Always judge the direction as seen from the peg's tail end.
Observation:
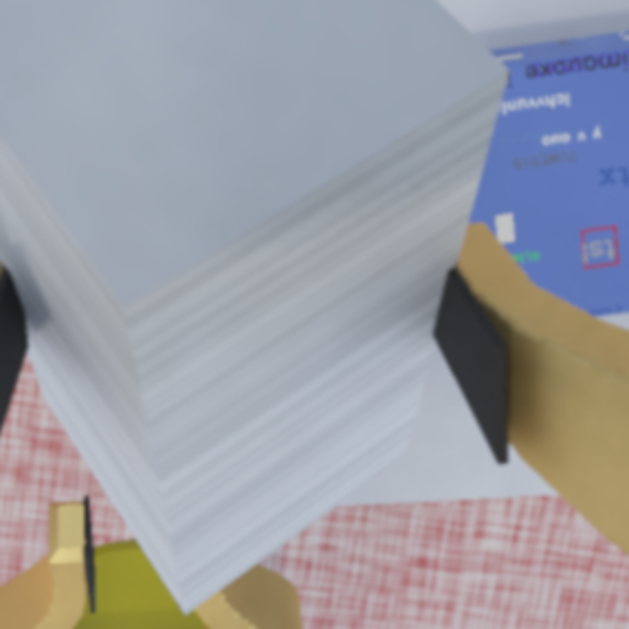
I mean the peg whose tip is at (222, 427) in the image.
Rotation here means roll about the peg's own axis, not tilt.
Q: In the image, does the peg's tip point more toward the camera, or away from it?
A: away
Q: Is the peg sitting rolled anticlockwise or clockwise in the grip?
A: anticlockwise
